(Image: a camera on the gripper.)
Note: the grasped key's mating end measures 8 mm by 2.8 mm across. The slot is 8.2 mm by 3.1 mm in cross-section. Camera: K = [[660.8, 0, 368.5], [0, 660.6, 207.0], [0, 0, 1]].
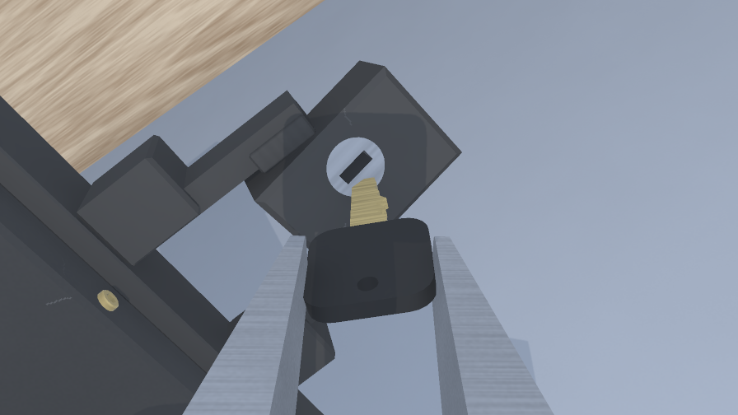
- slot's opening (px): (355, 167)
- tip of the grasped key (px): (370, 183)
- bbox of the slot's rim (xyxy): [339, 149, 372, 184]
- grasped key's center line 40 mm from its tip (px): (369, 295)
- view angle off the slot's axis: 20°
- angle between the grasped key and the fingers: 0°
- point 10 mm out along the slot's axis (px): (368, 176)
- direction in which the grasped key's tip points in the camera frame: [0.00, -0.54, 0.84]
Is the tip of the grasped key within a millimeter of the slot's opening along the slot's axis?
yes
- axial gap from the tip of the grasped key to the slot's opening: 1 mm
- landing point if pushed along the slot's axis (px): (369, 182)
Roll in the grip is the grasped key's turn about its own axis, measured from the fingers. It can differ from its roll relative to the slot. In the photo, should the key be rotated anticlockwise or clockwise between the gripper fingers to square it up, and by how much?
It should be rotated 11° clockwise between the fingers.
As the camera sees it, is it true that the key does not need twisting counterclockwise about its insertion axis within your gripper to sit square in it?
Yes
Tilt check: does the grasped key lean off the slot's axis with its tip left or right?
right
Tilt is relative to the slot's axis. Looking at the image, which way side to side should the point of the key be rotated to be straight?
Left
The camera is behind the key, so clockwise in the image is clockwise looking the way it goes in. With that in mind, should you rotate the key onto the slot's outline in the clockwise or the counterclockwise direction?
Rotate it in the counterclockwise direction.
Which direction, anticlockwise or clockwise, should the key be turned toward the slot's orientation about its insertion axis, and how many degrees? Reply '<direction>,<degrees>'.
anticlockwise,30
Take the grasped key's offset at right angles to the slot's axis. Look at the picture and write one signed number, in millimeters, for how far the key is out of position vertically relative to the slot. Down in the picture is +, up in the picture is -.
+4 mm
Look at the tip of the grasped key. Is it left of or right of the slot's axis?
right
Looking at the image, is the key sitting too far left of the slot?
No
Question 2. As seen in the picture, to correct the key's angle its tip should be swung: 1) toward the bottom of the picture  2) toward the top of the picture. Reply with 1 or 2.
1
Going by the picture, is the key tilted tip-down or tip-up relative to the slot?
tip-up
